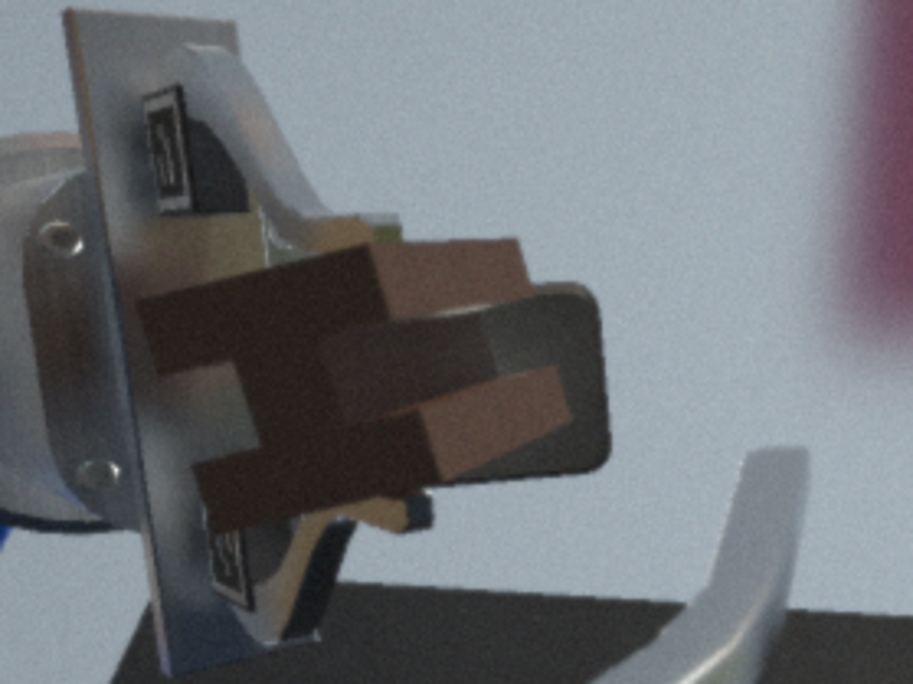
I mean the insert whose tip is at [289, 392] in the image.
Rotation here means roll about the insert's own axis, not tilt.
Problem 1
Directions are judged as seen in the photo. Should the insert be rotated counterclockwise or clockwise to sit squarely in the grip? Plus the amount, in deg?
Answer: Clockwise, 11.2°
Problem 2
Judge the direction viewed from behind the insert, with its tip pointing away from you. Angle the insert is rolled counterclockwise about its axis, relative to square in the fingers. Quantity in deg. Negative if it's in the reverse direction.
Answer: -11.2
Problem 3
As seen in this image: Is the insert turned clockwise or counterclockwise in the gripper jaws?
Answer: Counterclockwise
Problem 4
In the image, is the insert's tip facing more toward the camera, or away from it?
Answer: Toward
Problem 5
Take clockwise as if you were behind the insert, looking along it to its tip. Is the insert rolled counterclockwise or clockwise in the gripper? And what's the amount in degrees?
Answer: Clockwise, 11.2°
